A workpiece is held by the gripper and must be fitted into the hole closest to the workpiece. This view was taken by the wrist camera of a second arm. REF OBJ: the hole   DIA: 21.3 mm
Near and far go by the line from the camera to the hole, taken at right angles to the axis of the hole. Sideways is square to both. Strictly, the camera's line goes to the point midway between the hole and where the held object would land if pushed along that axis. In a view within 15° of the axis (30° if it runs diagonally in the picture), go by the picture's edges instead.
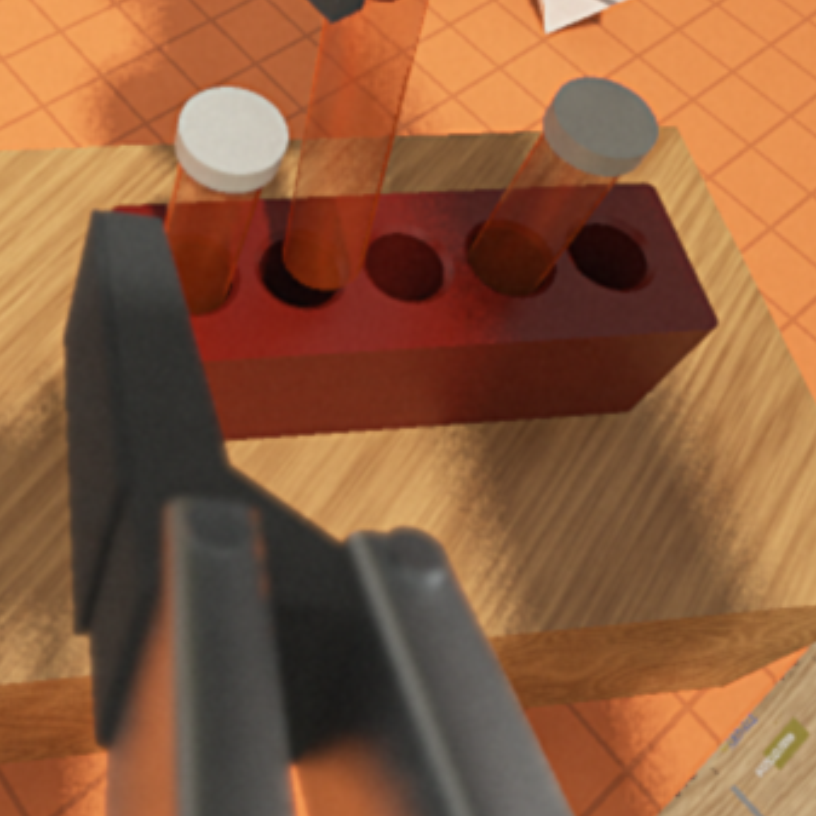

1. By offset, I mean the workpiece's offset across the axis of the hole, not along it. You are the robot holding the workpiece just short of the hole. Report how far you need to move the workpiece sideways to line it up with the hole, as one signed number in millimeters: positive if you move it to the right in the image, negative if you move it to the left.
-4 mm

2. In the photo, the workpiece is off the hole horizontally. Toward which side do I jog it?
The left side

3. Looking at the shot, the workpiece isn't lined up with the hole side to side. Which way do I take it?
Left

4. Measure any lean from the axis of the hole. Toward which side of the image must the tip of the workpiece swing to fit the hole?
Left

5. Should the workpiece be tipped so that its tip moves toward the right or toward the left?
Its tip should move toward the left.

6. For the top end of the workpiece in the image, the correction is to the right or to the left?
right

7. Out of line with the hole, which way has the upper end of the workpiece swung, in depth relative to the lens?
Away from the lens
